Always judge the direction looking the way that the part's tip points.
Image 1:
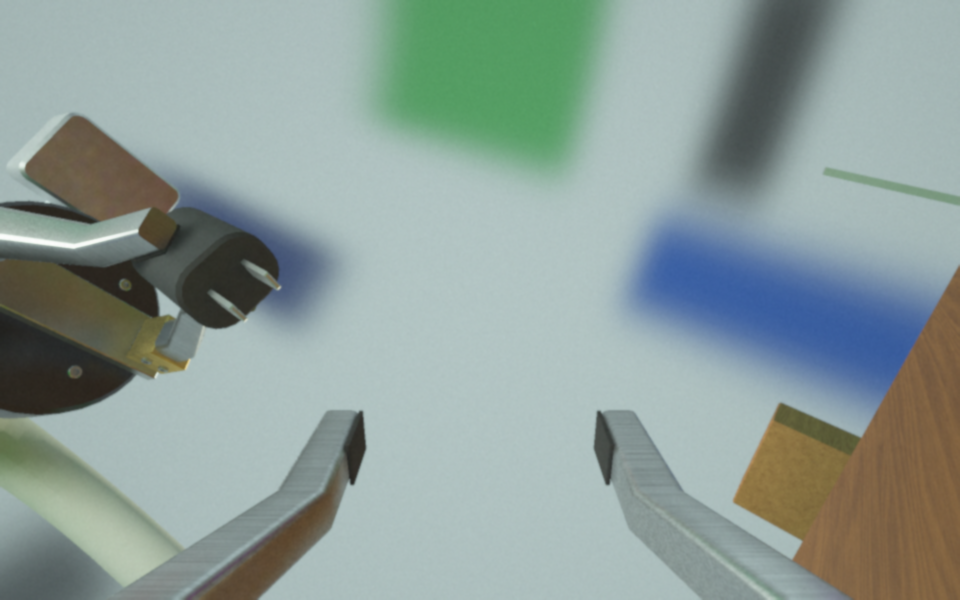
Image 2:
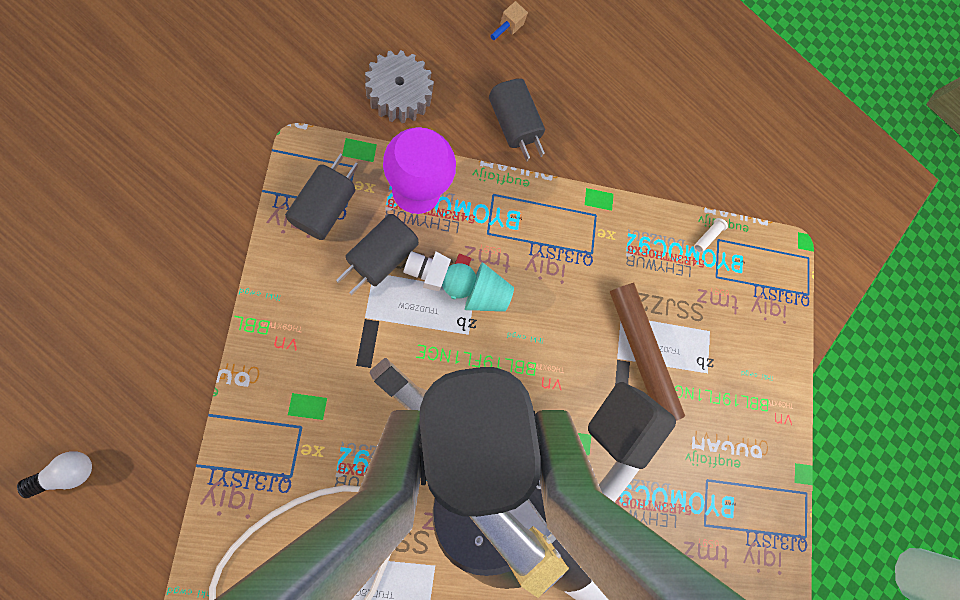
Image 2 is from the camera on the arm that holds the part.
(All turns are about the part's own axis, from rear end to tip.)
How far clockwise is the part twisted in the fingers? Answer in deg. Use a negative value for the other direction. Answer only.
-8
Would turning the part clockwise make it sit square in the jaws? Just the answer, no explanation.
yes
